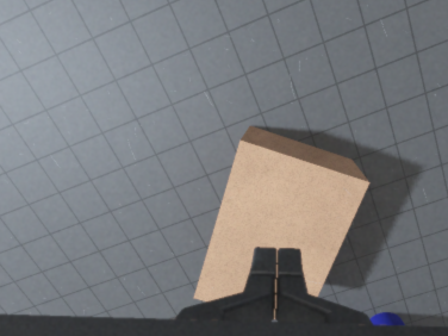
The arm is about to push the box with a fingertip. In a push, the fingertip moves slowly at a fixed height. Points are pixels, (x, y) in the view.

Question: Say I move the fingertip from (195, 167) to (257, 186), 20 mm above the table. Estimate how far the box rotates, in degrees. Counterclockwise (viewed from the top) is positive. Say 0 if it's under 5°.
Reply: -24

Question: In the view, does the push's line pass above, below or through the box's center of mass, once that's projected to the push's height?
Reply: Above it

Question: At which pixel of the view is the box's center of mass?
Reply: (276, 225)

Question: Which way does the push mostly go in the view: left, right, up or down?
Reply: right
